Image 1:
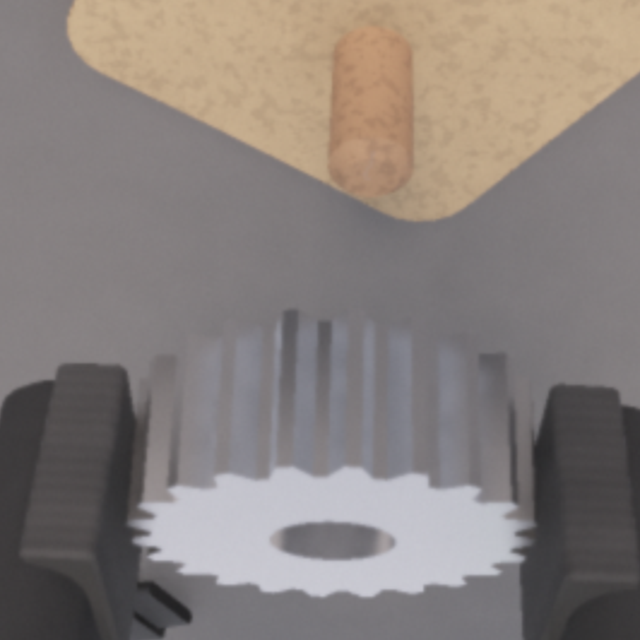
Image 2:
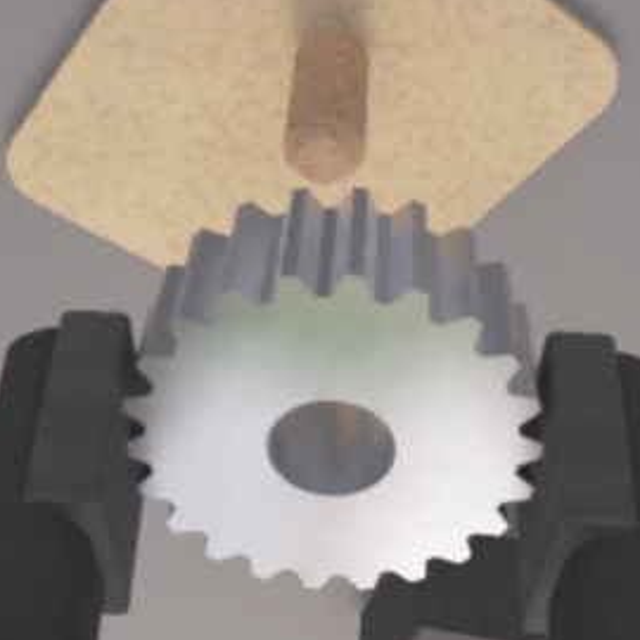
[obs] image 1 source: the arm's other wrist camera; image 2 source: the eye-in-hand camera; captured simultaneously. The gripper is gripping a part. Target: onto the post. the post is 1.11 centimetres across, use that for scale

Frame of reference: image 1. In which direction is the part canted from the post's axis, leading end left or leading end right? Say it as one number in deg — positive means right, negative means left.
-0.5
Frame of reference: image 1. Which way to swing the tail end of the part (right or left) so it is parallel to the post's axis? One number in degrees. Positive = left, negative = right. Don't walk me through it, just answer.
0.5
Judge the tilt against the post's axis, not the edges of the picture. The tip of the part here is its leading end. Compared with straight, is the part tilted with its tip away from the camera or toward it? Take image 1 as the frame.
It's tilted with its tip toward the camera.
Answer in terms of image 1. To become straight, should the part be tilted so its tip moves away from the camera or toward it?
It should be tilted so its tip moves away from the camera.
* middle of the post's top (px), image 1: (370, 178)
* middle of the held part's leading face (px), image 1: (335, 403)
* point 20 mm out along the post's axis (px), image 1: (367, 300)
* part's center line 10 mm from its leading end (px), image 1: (333, 487)
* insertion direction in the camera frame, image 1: [0.02, -0.89, 0.46]
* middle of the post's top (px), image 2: (323, 160)
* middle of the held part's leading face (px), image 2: (338, 353)
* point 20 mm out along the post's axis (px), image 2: (315, 261)
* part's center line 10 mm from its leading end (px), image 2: (334, 411)
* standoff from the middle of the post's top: 34.8 mm
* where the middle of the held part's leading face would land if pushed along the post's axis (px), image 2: (348, 163)
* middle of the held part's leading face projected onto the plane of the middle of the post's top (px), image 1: (344, 175)
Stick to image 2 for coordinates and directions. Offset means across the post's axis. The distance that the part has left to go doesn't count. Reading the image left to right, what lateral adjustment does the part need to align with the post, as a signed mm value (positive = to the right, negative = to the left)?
-3.3 mm
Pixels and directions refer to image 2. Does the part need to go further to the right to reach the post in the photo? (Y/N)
N
